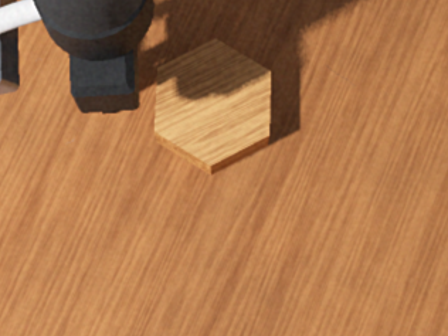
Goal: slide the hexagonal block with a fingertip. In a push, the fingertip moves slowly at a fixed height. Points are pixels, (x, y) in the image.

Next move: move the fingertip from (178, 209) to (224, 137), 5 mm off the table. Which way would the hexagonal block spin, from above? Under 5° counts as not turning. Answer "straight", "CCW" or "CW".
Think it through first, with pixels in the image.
In the image, it goes mostly up.
The center of mass is at (213, 107).
The push's line passes right of the center of mass.
Pushing up, right of the center of mass, turns it counterclockwise.
Answer: CCW
